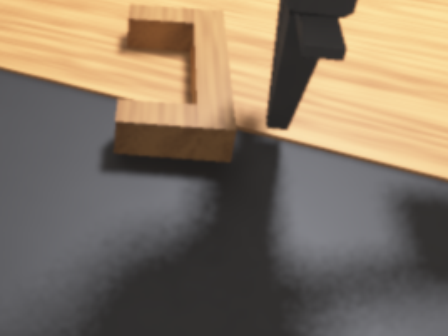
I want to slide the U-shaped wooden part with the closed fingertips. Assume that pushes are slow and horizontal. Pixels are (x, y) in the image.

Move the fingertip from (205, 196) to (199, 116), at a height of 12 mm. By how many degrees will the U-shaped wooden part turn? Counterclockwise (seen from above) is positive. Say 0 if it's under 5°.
0
